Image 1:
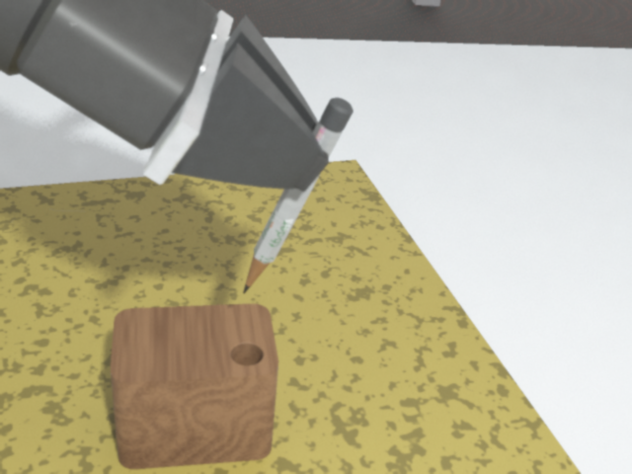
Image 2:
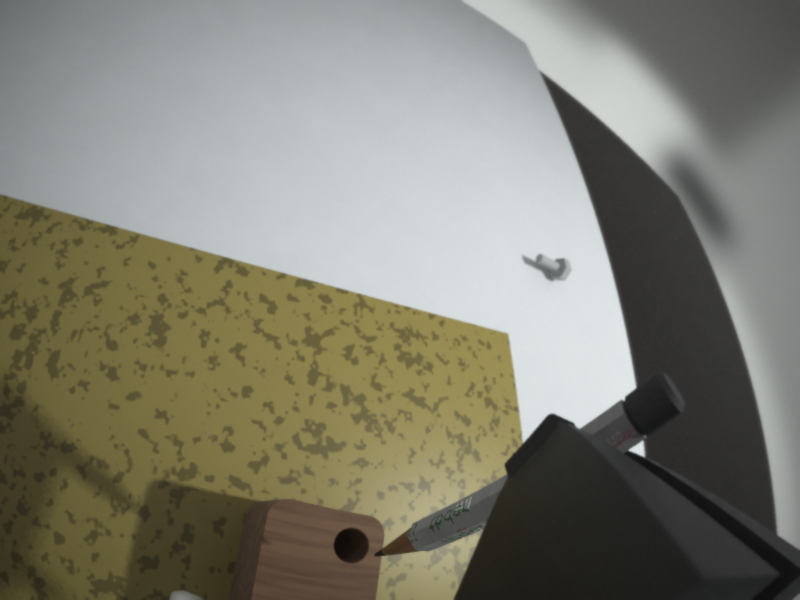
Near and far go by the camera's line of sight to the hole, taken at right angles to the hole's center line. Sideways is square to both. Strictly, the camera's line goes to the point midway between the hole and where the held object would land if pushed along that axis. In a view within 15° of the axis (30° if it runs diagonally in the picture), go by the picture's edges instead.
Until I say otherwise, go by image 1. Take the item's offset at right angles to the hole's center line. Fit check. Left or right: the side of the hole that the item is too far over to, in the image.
Left
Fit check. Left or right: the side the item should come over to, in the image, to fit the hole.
Right
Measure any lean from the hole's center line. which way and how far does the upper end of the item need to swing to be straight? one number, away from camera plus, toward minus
+5°
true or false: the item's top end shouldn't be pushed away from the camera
false
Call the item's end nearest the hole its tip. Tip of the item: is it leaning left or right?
Left.
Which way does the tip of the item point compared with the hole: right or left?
Left
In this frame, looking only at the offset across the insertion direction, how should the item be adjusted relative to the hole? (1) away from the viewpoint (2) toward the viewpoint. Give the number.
2
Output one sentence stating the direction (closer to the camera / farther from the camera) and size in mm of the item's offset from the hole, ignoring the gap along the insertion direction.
The item is 3.8 mm farther from the camera.
